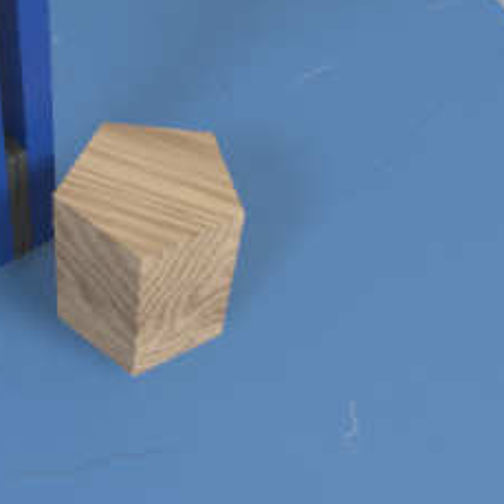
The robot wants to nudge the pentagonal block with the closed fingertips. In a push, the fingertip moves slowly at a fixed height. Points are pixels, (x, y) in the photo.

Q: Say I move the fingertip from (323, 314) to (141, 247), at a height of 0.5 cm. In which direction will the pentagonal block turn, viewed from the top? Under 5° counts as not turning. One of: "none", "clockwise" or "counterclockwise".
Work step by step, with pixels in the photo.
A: In the photo, it goes mostly left.
The center of mass is at (145, 247). Projected to the push's height, it's at (142, 289).
The push's line passes above the center of mass.
Pushing left, above the center of mass, turns it counterclockwise.
Answer: counterclockwise
